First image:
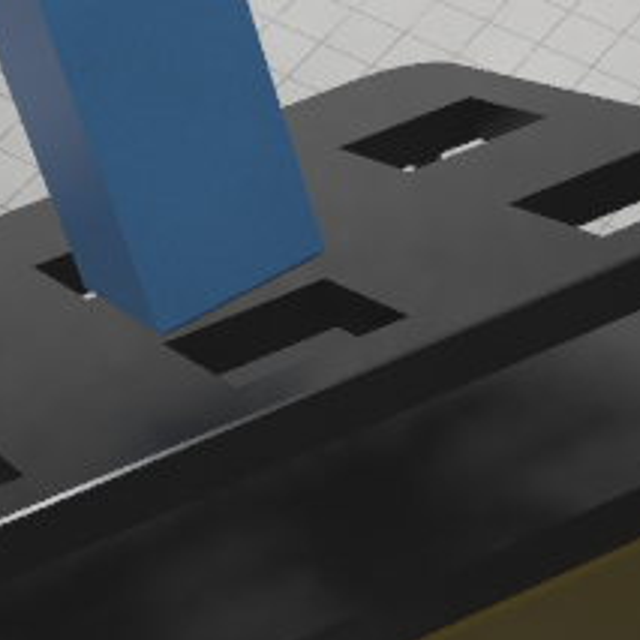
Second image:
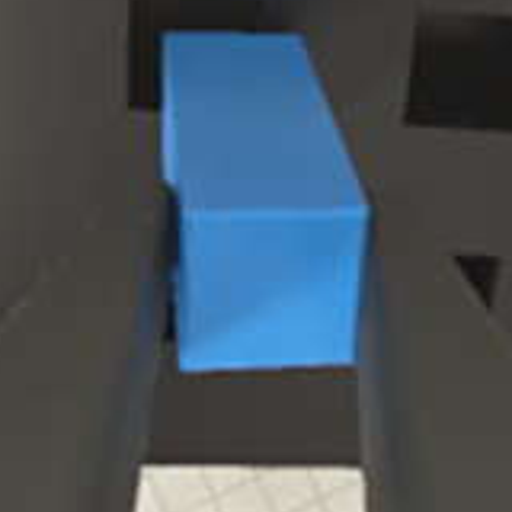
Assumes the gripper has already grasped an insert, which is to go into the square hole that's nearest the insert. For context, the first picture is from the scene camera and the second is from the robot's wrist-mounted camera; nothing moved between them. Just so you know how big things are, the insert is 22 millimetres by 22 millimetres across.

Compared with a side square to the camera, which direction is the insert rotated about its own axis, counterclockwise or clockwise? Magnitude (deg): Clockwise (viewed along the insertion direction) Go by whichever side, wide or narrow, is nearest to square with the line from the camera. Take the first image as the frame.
counterclockwise, 19 deg

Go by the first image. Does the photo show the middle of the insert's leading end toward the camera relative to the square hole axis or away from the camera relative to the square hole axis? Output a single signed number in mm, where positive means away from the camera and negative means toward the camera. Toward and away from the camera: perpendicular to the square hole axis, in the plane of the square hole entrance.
+0.8

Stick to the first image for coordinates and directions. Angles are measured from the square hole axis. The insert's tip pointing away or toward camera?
away

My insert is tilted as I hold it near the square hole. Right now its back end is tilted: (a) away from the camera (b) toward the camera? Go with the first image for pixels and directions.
b

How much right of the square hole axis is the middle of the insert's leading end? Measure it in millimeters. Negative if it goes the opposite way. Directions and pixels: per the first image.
-7.3

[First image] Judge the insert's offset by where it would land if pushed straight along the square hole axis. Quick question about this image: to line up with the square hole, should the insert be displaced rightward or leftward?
It should be displaced rightward.
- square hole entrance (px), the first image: [282, 330]
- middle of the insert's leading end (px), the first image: [204, 274]
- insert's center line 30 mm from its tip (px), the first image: [119, 30]
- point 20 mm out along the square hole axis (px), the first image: [241, 167]
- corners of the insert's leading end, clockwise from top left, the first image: [95, 292], [240, 218], [318, 256], [165, 336]
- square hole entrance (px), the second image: [193, 54]
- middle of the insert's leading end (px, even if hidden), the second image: [230, 94]
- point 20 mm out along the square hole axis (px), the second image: [189, 102]
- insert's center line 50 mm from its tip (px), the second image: [260, 232]
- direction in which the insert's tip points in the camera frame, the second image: [-0.21, -0.41, 0.89]
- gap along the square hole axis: 8.8 mm
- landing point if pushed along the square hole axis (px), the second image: [231, 74]
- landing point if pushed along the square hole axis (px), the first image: [223, 344]

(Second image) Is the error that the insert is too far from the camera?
Yes

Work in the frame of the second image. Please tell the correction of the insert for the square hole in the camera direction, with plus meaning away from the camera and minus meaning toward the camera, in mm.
-3.2 mm

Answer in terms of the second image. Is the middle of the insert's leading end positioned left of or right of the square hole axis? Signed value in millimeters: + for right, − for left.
+6.6

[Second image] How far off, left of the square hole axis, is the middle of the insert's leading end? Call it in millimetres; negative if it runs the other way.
-6.6
